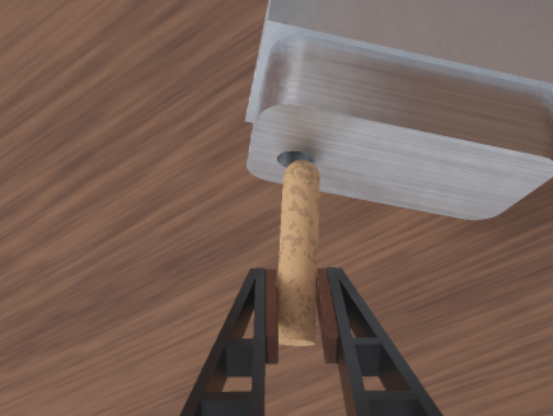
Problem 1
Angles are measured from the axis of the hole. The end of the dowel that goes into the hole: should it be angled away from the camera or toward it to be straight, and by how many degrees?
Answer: Away from the camera, 2°

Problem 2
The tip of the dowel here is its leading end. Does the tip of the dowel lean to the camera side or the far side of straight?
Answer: It leans to the camera side, by 2°.

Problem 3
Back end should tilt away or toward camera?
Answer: toward

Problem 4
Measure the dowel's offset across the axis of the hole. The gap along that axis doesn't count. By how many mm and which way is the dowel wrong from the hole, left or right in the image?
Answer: 1.5 mm right

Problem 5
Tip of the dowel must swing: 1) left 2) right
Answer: 2

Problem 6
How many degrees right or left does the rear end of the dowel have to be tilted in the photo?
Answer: 5° left.

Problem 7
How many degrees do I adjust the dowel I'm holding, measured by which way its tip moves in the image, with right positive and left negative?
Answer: 5°
